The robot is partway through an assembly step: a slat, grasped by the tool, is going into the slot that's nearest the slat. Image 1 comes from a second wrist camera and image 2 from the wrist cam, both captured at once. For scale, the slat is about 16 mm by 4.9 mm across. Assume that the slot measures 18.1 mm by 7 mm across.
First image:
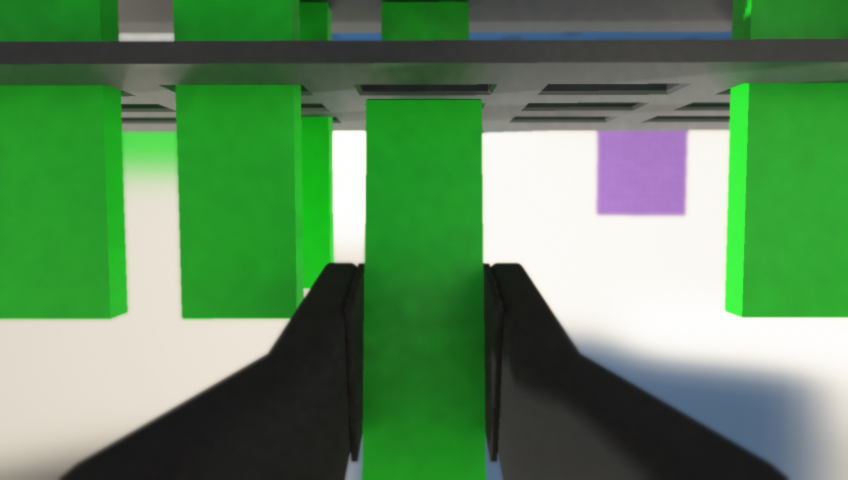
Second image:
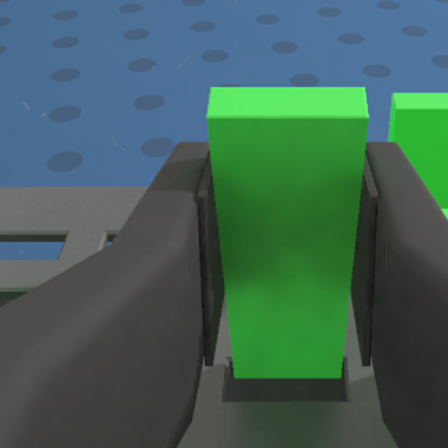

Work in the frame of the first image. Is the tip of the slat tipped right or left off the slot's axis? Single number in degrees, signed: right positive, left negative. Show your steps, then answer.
Tip at (424, 104)
50 mm back along its center line: (424, 468)
If it were straight, that would be at (424, 448)
The difference has a component of 0.8 px left
At about 7.14 px/mm, that's 0.8 / 7.14 = 0.1 mm
Its tail end leans asin(0.1 / 50) = 0° that way
Answer: 0
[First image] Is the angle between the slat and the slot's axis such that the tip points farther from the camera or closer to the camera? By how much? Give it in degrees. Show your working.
If it were straight, the slat would be seen about 81° from end-on
It's seen about 71° from end-on
Its tail end leans 81 - 71 = 10° closer to the camera, so its tip points farther from the camera
Answer: Farther, 10°
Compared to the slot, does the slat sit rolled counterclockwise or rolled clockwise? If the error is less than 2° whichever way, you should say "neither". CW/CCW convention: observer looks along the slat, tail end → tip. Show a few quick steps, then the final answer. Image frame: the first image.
Across its tip, its midline runs from (367, 104) to (480, 104)
Matched to the slot, that would run from (367, 104) to (480, 104)
So it's rolled about 0°
Answer: neither
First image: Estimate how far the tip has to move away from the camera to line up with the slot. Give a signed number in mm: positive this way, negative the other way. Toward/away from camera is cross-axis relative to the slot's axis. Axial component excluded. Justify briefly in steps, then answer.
The first image: tip at (424, 104), slot at (425, 90)
The second image: tip at (287, 363), slot at (286, 378)
Let g be the gap along the axis, d the offset away from the first image's camera, and s the offset to the right in the first image
s ≈ -0.2 mm
In the first image it looks 2.0 mm out along the axis: 0.98 g + 0.18 d = 2.0
In the second image it looks 2.2 mm out along the axis: 0.59 g + 0.81 d = 2.2
Solving: g = 1.8 mm, d = 1.4 mm
Answer: -1.4
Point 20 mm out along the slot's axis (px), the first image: (425, 233)
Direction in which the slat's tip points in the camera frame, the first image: [0.00, -0.99, 0.10]
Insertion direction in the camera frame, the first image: [0.00, -1.00, -0.06]
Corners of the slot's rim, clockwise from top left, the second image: (228, 359), (343, 359), (347, 399), (225, 399)
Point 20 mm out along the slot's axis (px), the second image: (285, 285)
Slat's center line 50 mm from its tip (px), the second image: (287, 121)
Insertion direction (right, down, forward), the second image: [0.00, 0.84, 0.54]
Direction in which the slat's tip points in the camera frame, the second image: [0.00, 0.75, 0.67]
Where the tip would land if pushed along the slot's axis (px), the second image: (287, 370)
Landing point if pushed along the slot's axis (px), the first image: (423, 92)
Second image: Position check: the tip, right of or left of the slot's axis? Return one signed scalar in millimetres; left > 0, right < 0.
-0.2
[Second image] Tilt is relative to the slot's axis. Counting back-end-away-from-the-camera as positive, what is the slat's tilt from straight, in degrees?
-9 degrees
